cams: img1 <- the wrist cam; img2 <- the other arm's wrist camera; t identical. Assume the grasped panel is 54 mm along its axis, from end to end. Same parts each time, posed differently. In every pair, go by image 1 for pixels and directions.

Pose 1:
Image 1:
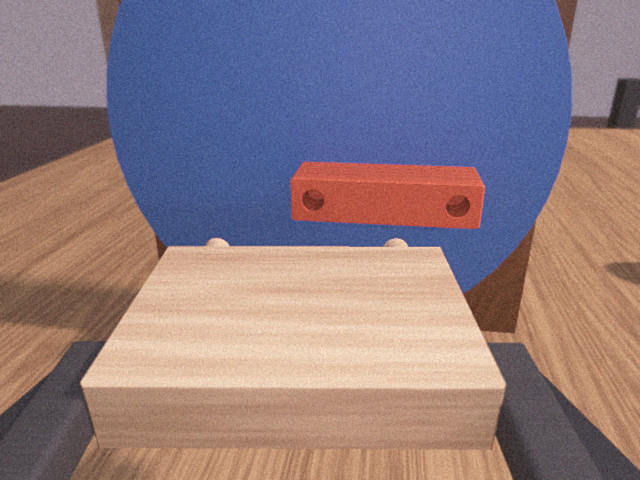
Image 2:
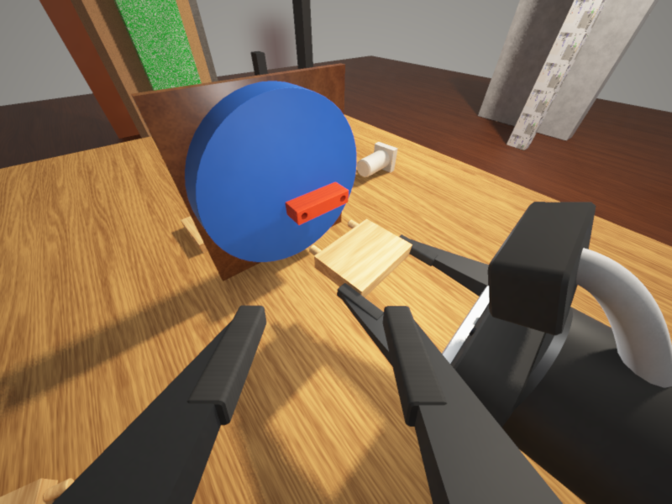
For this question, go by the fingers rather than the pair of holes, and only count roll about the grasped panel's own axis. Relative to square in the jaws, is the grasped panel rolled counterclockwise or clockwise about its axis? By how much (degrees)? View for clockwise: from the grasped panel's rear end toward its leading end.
0°
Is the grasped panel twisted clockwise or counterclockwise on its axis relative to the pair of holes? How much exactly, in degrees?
0°
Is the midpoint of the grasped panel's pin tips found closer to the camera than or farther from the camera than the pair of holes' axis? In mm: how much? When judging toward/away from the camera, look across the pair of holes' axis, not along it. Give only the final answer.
Farther, 4.2 mm

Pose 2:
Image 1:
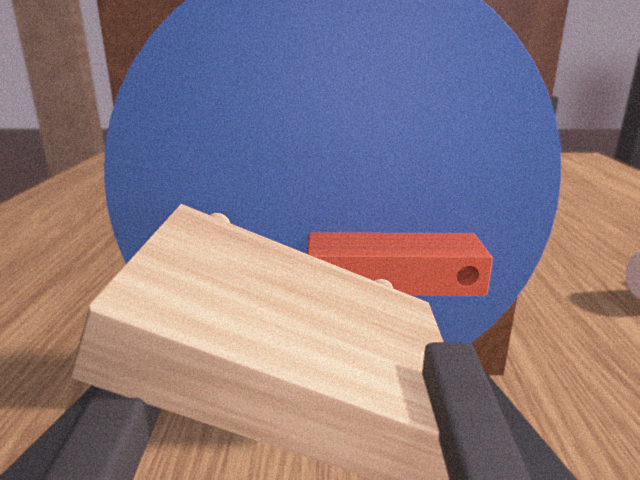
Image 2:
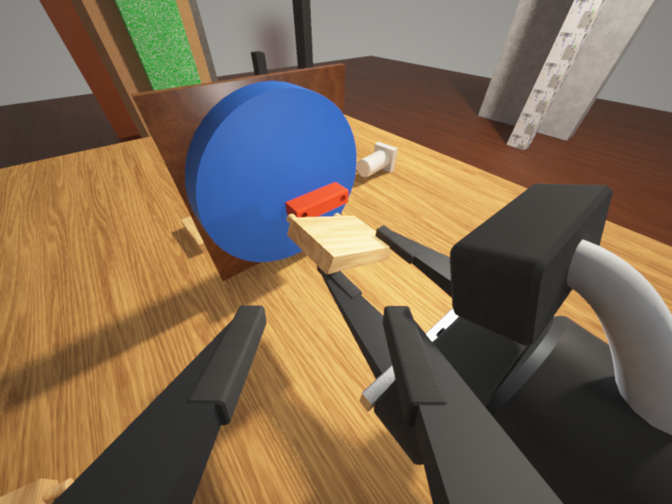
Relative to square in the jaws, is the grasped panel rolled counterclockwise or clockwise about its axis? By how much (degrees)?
Clockwise, 23°
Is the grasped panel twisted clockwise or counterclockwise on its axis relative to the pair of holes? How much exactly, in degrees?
Clockwise, 23°
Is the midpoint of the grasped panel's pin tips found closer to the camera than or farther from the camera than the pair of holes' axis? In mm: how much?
Closer, 22.4 mm

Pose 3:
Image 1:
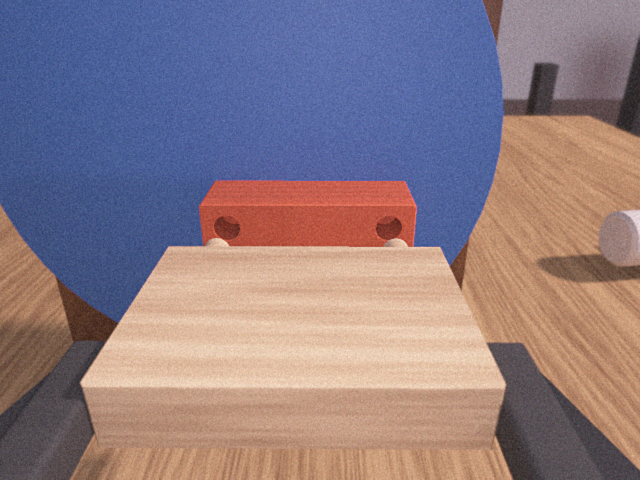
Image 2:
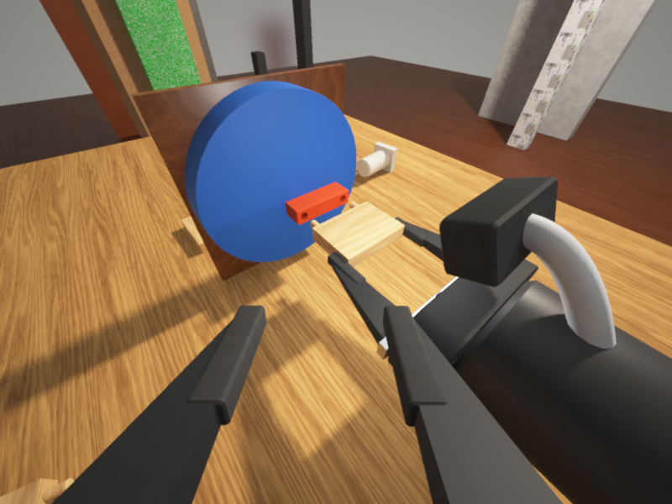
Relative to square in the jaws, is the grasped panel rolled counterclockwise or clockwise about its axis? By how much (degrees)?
0°
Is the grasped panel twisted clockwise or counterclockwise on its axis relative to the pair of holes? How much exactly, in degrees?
0°
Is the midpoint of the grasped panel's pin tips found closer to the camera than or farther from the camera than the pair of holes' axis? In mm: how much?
0.0 mm

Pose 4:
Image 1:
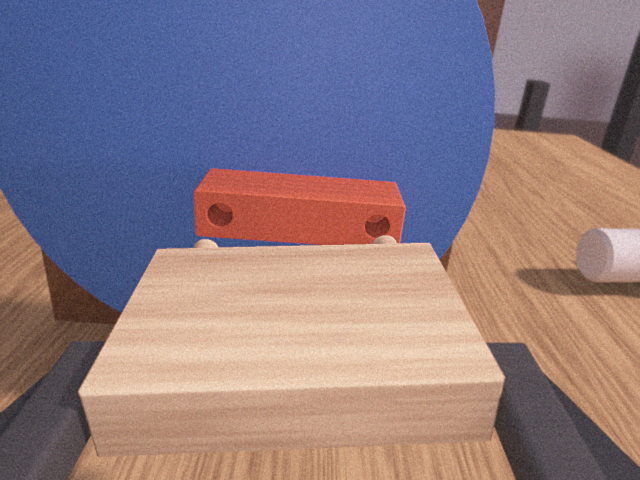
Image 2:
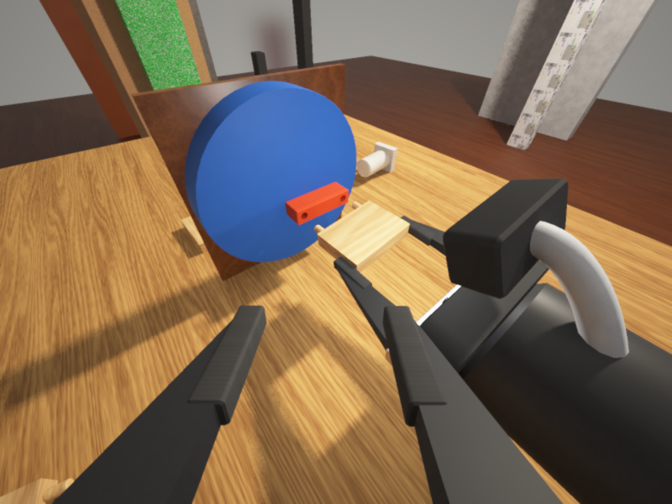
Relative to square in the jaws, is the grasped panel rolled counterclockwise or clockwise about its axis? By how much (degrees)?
0°
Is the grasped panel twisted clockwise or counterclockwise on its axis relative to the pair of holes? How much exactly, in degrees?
Counterclockwise, 4°
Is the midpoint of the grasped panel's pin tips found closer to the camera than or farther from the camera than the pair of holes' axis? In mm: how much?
Farther, 0.1 mm
